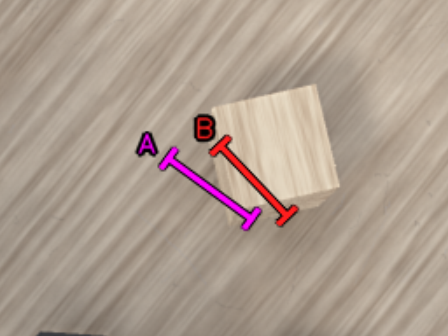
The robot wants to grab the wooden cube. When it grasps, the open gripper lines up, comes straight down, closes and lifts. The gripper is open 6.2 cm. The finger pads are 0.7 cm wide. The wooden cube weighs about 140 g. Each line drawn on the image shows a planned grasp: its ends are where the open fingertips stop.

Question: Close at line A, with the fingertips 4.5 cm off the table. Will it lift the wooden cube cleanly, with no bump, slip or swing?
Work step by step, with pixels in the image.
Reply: Open fingertips: (168, 158) and (251, 218)
Way in: clear.
The fingers overlap it by 1.7 cm from their tips.
They meet a corner or a slope.
That's too steep for friction to hold.
Answer: No
